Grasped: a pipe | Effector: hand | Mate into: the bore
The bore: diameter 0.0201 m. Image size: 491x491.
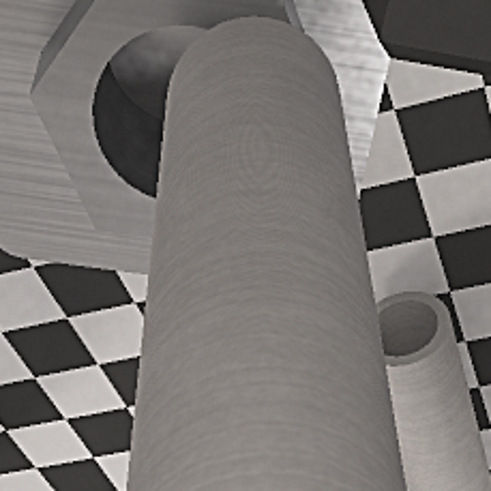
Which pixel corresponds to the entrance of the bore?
[182, 118]
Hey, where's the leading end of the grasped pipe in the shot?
[253, 108]
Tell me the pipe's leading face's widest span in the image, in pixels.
176 px
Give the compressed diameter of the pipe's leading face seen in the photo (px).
173 px
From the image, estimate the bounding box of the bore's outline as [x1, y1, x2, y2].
[92, 25, 271, 203]
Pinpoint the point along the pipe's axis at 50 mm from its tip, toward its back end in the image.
[260, 325]
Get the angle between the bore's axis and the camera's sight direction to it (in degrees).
22°
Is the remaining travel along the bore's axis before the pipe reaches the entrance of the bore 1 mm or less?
Yes
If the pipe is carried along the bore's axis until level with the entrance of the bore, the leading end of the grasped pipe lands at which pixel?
[253, 106]
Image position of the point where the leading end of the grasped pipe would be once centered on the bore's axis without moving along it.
[182, 120]
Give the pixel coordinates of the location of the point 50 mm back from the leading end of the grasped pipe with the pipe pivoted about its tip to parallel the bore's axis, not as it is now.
[261, 345]
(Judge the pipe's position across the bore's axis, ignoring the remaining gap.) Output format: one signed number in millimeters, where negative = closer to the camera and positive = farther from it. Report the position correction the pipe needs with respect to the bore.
2
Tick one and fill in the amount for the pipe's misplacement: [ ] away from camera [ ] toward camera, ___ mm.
Toward camera, 2 mm
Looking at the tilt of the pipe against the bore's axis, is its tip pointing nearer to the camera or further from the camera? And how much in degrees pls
Further, 2°
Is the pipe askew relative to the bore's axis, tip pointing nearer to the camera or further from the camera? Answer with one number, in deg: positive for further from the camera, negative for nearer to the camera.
2
